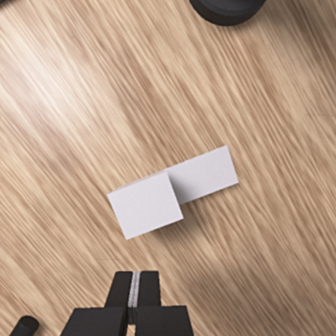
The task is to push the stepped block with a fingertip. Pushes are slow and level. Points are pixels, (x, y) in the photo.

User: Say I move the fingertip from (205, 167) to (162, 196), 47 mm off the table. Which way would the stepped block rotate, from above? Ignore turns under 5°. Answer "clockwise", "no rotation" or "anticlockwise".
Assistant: no rotation
